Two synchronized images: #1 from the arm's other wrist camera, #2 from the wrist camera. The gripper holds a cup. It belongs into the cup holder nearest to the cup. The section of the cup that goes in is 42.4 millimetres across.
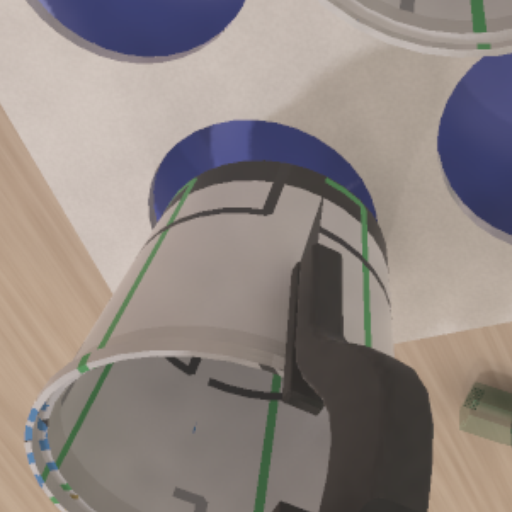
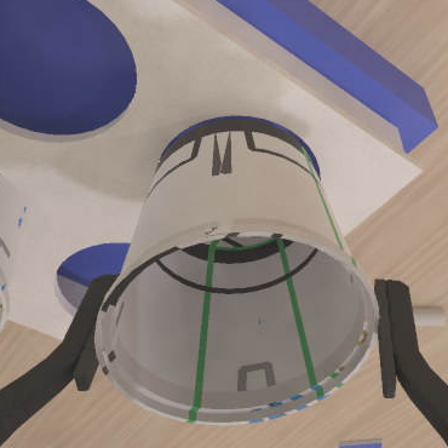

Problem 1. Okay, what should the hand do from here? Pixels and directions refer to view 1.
Swing the cup's back end 3° to the left and 6° nearer to the camera, pivoting on its leading end. Move the cup 3.9 mm to the left. Then slide it straight in.
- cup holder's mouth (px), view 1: [261, 224]
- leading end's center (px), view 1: [273, 252]
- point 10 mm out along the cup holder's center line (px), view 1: [249, 254]
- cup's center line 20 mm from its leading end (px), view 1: [253, 334]
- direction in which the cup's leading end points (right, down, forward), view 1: [0.13, -0.56, 0.82]
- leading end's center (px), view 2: [235, 187]
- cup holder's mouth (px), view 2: [239, 181]
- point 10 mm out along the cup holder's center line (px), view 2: [237, 207]
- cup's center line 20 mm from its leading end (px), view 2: [237, 240]
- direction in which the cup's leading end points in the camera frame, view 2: [-0.13, -0.48, 0.87]
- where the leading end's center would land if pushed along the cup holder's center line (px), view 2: [237, 170]
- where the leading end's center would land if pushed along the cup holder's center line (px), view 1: [279, 232]
